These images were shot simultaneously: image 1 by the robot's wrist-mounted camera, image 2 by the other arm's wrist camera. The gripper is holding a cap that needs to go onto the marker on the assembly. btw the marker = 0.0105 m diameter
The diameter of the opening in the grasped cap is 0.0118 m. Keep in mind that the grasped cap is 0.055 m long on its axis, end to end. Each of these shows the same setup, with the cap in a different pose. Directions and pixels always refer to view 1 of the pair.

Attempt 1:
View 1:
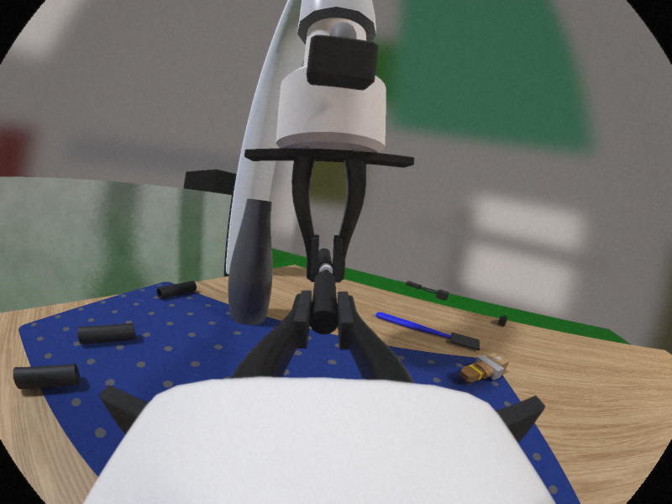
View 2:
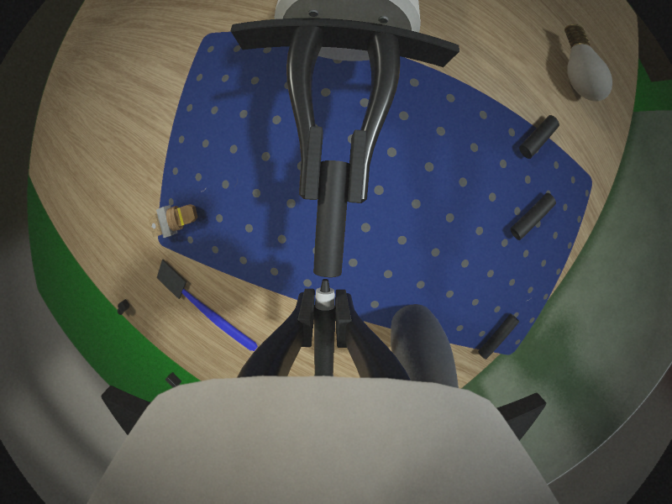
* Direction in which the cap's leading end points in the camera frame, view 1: [-0.03, -0.27, 0.96]
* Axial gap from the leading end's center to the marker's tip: 3 mm

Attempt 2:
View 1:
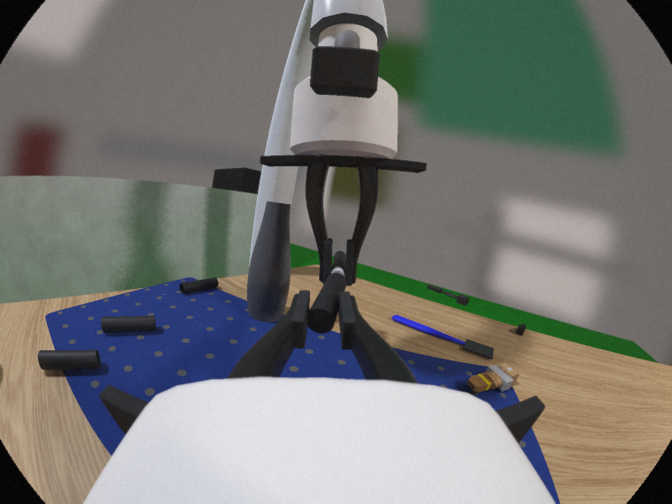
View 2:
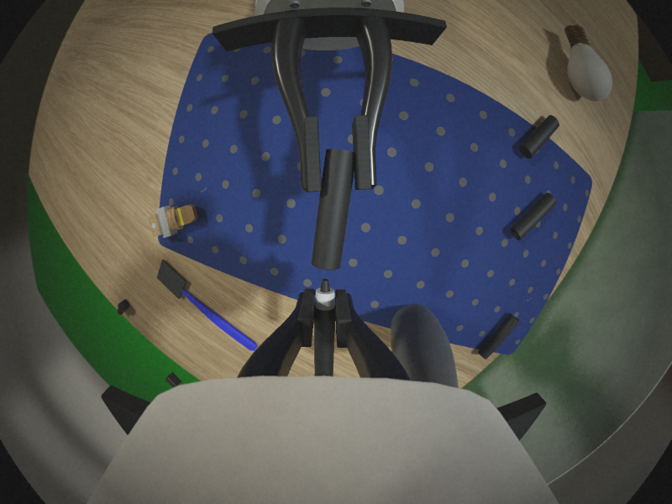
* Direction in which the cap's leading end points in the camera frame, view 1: [0.15, -0.24, 0.96]
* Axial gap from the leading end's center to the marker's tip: 8 mm

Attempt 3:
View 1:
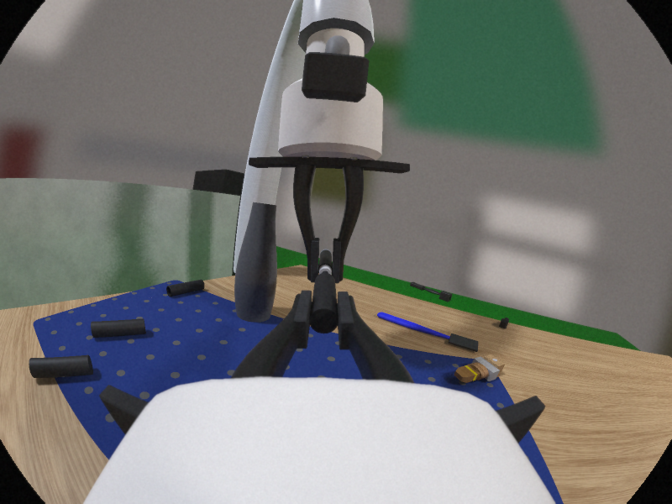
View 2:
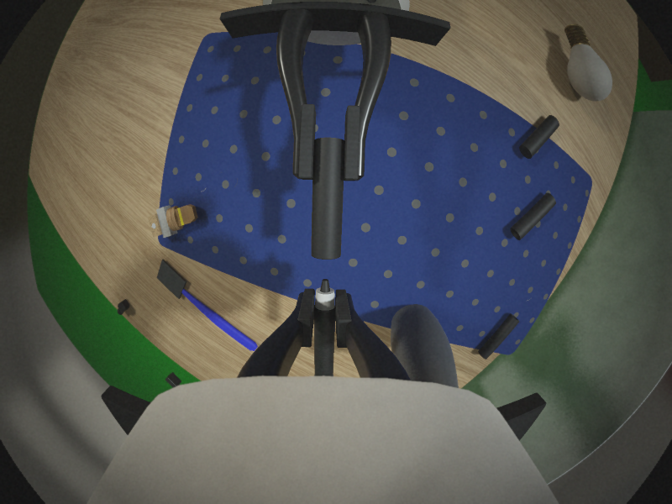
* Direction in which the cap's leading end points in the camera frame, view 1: [-0.03, -0.23, 0.97]
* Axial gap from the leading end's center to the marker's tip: 13 mm

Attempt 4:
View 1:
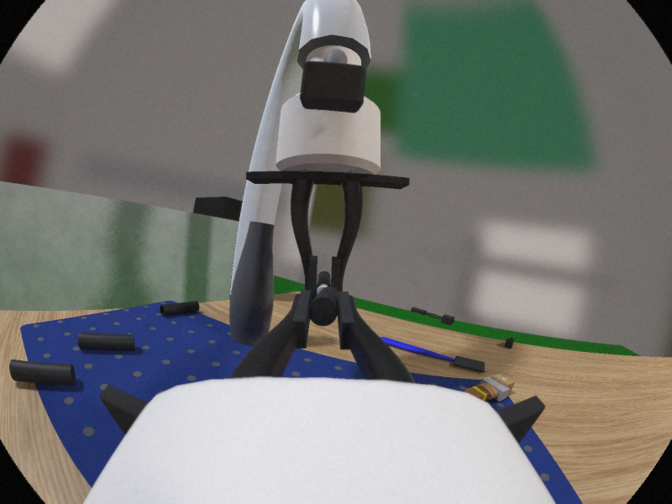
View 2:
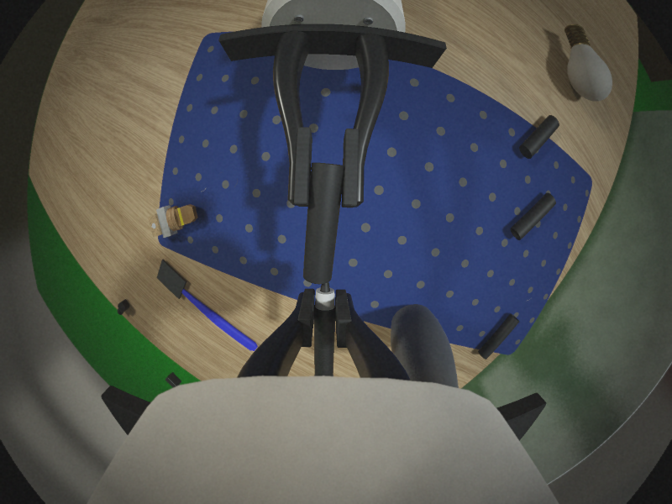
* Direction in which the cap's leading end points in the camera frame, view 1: [0.03, 0.05, 1.00]
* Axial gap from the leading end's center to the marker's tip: 1 mm
